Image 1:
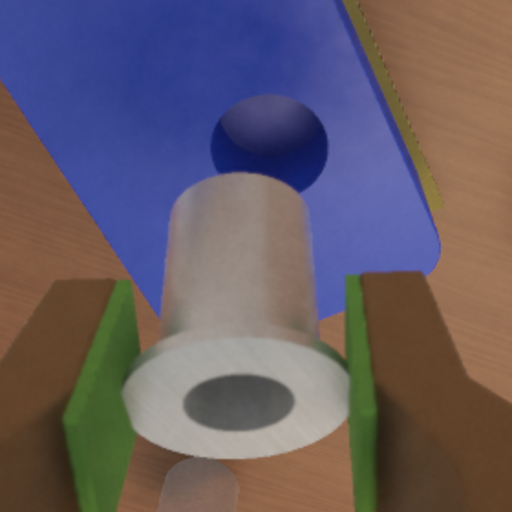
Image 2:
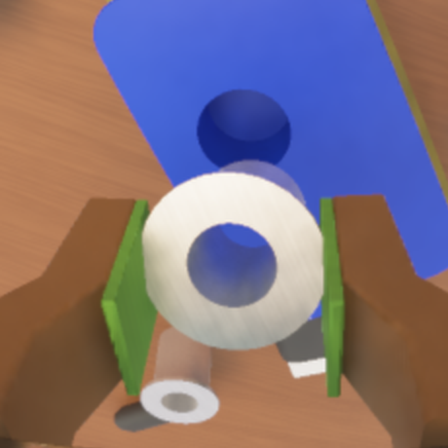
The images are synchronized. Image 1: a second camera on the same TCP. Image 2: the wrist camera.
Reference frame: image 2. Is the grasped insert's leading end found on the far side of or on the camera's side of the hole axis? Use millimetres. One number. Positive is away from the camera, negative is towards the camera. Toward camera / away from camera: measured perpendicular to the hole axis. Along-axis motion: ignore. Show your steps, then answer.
Image 2: leading end at (251, 213), hole at (243, 133)
Image 1: leading end at (240, 222), hole at (269, 149)
Let g be the gap along the axis, d the offset away from image 2's camera, and s the offset to the right in image 2
s ≈ 4.7 mm
In image 2 it looks 16.5 mm out along the axis: 0.43 g + 0.9 d - 0.03 s = 16.5
In image 1 it looks 12.4 mm out along the axis: 0.44 g - 0.89 d - 0.1 s = 12.4
Solving: g = 33.9 mm, d = 2.3 mm
Answer: 2.3
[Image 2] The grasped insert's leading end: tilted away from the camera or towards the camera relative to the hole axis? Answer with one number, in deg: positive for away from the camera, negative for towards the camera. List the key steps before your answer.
If it were straight, the grasped insert would be seen about 32° from end-on
It's seen about 17° from end-on
Its rear end leans 32 - 17 = 15° towards the camera, so its leading end points away from the camera
Answer: 15
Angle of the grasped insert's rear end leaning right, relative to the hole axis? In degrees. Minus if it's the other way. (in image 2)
-5
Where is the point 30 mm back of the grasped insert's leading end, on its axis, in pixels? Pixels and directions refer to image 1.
(239, 387)
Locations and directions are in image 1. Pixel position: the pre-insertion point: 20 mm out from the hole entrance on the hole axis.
(267, 197)
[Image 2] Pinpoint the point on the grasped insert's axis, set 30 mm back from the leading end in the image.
(233, 261)
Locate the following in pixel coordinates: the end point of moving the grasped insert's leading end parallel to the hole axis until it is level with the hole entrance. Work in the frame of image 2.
(260, 144)
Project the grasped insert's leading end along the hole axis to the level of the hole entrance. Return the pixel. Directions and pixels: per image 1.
(248, 135)
